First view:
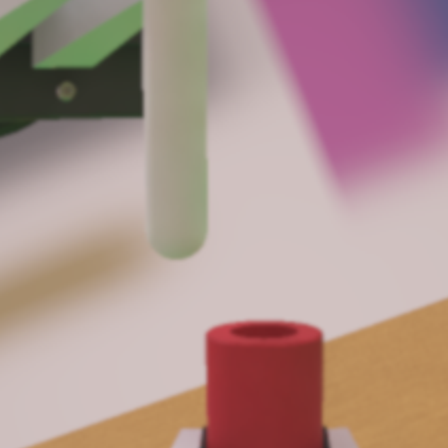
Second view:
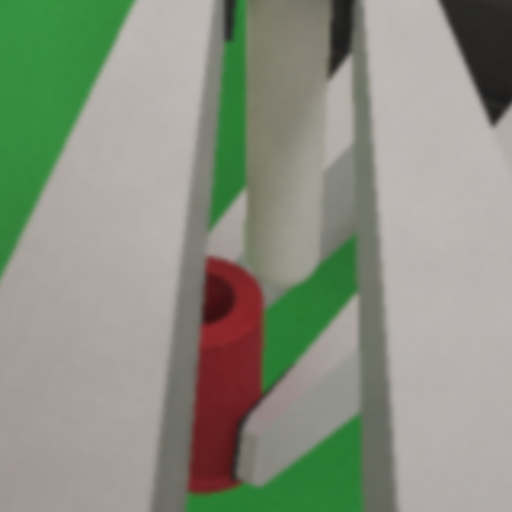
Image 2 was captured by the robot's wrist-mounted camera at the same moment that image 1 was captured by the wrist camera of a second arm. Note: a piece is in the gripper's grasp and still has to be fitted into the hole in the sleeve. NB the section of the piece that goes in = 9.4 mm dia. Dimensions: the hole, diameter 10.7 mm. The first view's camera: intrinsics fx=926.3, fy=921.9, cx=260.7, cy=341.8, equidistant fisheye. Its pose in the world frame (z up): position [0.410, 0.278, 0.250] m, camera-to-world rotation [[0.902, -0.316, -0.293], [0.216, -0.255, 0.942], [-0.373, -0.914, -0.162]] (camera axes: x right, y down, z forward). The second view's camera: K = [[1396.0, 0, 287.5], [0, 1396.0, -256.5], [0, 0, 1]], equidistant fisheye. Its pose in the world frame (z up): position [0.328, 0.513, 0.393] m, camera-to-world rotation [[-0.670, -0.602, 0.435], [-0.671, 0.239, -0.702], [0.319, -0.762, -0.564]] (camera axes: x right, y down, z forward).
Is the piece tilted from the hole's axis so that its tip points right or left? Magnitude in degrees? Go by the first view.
0 deg
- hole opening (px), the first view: x=264, y=331
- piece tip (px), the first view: x=177, y=259
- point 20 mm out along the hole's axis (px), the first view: x=263, y=201
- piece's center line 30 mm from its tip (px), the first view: x=175, y=61
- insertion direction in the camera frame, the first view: [0.00, 0.98, 0.22]
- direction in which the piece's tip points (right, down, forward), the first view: [0.00, 0.97, 0.22]
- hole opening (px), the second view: x=197, y=298
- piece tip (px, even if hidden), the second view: x=281, y=276
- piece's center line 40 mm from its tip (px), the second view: x=288, y=24
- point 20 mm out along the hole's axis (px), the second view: x=195, y=191
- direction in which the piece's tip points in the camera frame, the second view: [-0.02, 0.92, 0.39]
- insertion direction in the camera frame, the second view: [-0.02, 0.92, 0.39]
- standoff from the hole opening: 11.2 mm
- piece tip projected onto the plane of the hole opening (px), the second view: x=280, y=334
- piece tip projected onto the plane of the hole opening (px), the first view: x=178, y=331
